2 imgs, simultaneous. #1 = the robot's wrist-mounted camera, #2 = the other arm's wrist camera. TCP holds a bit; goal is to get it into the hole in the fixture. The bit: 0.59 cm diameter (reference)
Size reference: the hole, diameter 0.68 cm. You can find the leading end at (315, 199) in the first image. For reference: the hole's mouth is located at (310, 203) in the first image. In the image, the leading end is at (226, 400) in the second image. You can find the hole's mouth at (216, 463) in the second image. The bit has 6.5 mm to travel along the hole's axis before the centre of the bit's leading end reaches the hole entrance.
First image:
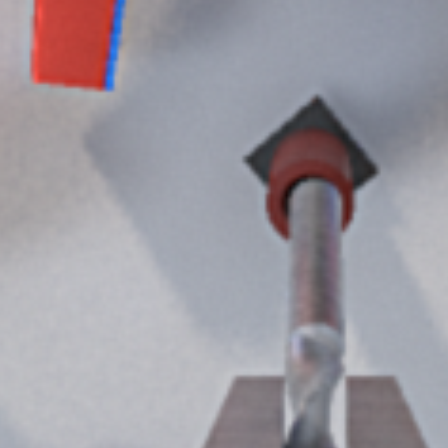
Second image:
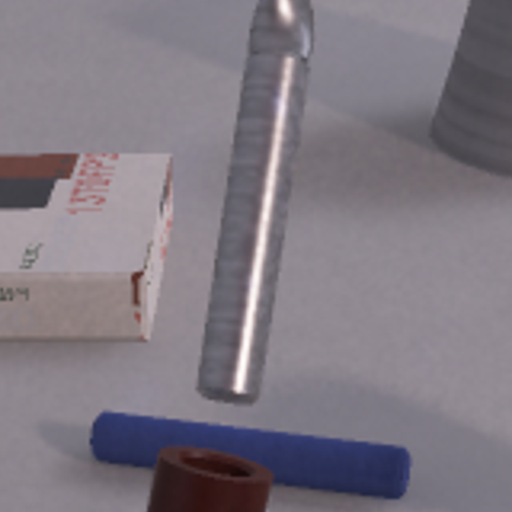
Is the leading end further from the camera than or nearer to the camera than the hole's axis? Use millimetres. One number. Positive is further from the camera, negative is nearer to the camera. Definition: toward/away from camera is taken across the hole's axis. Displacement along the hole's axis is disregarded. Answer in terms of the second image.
-2.0
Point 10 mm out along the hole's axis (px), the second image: (238, 359)

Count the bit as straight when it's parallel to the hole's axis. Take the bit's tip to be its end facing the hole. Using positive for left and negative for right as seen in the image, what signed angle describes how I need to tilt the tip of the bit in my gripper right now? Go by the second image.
3.4°
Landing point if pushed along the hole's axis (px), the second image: (212, 467)
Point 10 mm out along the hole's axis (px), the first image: (310, 221)
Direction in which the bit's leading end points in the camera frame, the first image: [0.00, -0.42, 0.91]
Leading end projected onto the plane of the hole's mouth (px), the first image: (315, 188)
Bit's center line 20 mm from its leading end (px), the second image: (260, 181)

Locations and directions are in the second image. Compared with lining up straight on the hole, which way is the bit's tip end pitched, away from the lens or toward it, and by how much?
Toward the lens, 16.8°

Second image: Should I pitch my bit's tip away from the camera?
Yes.
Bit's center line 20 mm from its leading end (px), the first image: (315, 291)
